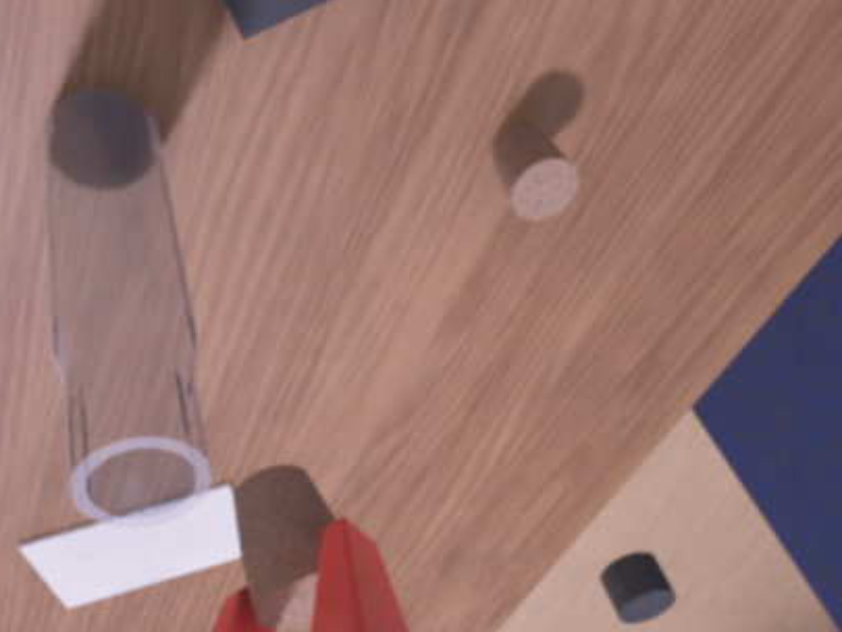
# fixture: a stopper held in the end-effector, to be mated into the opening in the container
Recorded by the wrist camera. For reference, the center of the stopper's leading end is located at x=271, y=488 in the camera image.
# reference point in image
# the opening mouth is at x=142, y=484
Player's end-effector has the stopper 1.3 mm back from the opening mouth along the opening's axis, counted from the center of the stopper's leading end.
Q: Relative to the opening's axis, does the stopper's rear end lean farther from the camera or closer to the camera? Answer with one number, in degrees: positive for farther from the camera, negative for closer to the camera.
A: 6.3

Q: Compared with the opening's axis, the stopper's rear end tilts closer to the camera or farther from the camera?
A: Farther

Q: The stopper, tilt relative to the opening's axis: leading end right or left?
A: Left

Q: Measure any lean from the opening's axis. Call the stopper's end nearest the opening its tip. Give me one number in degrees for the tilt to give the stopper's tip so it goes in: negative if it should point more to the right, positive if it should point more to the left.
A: -6.1°

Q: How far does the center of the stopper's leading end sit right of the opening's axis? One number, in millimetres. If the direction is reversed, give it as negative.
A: 23

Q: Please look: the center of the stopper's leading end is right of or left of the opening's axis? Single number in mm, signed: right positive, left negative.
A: 23

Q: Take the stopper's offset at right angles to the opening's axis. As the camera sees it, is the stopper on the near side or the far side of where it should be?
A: the far side
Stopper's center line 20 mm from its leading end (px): x=303, y=580
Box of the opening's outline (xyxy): [86, 448, 196, 518]
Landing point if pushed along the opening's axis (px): x=270, y=483
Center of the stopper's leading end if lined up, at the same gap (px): x=143, y=490
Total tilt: 8.8°
